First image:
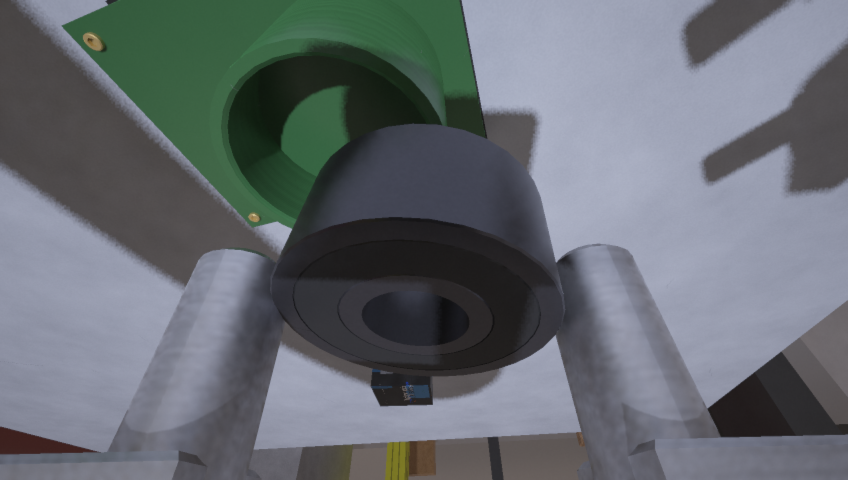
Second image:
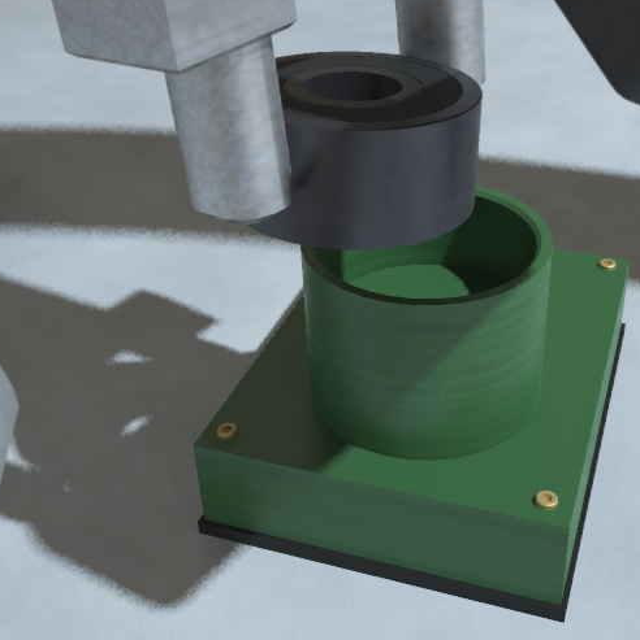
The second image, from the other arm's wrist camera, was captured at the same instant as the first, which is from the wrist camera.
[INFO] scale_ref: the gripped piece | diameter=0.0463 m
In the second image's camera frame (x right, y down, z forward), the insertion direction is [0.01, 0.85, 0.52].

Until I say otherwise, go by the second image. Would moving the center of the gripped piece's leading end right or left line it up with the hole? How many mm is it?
14.6 mm right

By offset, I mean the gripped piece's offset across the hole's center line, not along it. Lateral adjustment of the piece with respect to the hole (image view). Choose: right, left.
Right

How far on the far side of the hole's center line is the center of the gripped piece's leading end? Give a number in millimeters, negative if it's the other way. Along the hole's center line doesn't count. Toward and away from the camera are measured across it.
-15.3

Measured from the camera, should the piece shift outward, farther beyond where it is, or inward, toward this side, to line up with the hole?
Outward

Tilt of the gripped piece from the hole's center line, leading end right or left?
Left

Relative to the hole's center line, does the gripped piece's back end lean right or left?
Right

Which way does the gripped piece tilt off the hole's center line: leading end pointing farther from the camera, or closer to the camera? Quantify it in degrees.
4° closer
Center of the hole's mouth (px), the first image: [335, 164]
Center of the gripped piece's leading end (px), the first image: [425, 228]
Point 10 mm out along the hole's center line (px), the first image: [327, 192]
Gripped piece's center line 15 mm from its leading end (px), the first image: [418, 289]
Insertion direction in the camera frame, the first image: [-0.01, -0.73, 0.68]
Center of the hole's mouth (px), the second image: [425, 235]
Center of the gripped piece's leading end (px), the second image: [352, 195]
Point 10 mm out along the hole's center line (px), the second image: [426, 193]
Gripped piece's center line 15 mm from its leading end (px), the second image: [353, 119]
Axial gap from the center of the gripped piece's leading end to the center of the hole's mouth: 17.7 mm
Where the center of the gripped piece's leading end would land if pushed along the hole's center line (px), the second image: [355, 274]
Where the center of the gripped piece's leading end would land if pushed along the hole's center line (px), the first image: [425, 175]

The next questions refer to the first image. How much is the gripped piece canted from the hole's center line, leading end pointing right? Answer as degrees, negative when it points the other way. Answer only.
4

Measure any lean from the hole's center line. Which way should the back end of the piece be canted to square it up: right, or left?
It should be canted right.
